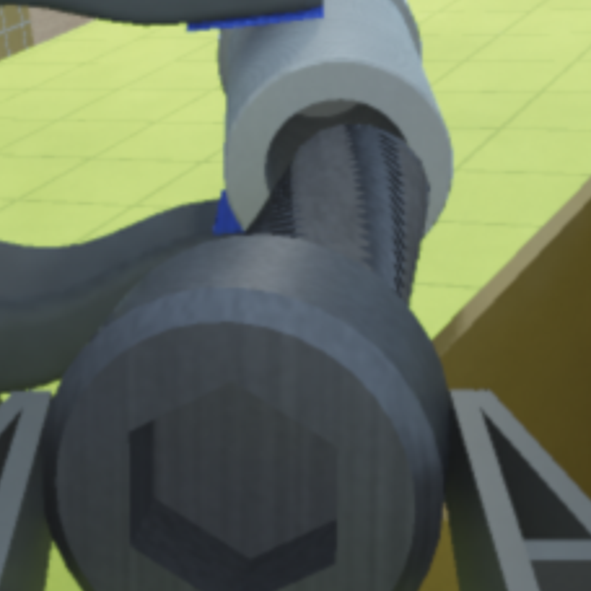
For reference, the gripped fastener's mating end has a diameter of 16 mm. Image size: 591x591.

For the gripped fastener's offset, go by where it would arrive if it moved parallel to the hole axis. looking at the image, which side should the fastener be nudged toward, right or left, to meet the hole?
left
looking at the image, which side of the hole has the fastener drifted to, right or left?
right
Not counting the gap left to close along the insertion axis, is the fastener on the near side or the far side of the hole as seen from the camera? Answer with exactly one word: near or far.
far
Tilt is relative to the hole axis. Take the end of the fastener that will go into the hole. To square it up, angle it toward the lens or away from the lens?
Toward the lens
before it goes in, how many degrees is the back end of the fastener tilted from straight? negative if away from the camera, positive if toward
+9°
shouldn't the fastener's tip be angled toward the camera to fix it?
yes
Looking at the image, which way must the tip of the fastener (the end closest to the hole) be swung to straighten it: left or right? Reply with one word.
left
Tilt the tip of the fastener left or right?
Left
